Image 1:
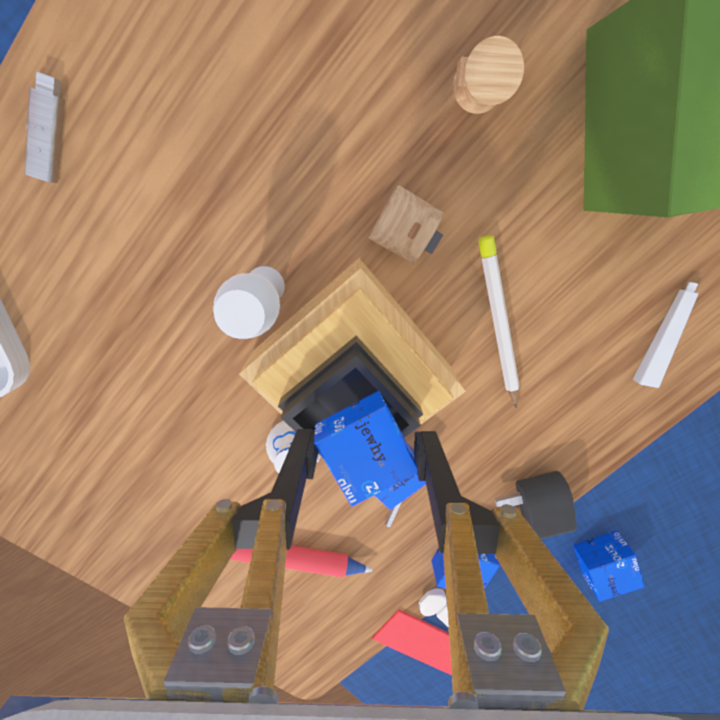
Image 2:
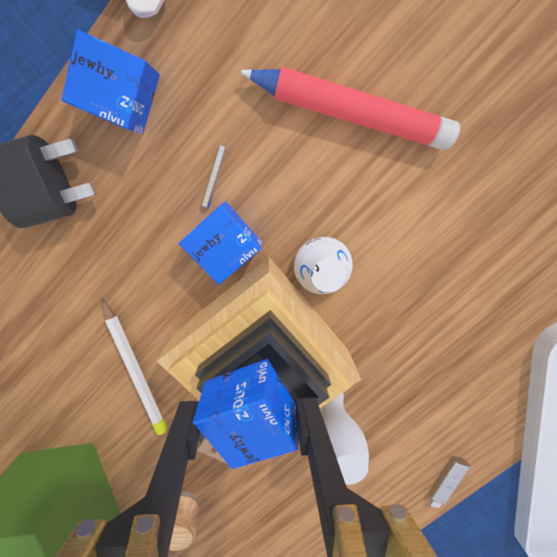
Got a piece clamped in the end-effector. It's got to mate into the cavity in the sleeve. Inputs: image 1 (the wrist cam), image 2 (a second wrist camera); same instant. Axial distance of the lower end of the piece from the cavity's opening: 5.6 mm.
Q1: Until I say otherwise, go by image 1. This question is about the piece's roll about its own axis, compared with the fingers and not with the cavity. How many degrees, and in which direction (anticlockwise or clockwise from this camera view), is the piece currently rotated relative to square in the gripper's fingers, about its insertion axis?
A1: 28°, anticlockwise

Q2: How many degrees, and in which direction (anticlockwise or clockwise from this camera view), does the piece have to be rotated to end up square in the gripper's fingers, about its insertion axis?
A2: 28°, clockwise

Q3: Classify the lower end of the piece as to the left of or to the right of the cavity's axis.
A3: right

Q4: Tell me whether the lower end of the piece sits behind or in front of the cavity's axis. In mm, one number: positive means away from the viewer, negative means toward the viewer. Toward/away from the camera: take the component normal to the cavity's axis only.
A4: 4.3

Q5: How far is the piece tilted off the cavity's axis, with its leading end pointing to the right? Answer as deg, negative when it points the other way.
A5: -3

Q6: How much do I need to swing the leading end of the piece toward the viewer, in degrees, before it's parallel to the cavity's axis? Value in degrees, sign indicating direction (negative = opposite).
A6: 10

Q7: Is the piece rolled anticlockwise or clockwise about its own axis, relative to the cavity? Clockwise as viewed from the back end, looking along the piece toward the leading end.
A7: clockwise

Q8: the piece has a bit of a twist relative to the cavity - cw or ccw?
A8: cw
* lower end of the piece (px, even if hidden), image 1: (363, 436)
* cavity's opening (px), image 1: (351, 421)
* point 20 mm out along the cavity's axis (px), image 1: (351, 446)
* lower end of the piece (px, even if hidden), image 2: (252, 393)
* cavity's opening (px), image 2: (263, 393)
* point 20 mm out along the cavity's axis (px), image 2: (263, 423)
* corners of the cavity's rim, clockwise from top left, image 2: (207, 389), (269, 343), (319, 397), (259, 438)
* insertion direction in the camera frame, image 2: [-0.03, -0.30, 0.95]
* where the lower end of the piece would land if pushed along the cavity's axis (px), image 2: (252, 385)
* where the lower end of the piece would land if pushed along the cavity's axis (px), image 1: (363, 429)

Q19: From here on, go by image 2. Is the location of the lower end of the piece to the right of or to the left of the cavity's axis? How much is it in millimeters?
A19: left, 5.4 mm

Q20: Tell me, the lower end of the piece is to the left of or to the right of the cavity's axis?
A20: left
